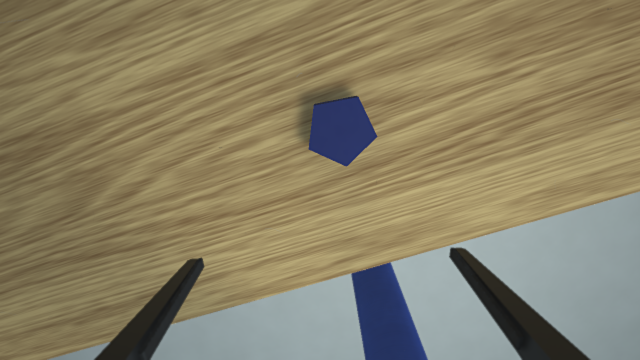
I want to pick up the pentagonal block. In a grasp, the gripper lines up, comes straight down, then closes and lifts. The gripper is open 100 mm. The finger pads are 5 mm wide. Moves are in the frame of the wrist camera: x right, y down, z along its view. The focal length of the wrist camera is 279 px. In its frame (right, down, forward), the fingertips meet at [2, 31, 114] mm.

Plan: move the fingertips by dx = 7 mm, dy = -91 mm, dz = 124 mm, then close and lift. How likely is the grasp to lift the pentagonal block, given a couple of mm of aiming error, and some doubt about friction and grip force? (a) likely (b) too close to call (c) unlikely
a

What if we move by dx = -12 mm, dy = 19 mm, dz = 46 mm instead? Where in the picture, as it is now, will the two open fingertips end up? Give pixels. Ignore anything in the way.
[216, 272] and [391, 265]

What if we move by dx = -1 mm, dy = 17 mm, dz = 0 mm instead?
[200, 304] and [446, 295]

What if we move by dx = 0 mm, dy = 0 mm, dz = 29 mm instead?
[227, 245] and [423, 237]
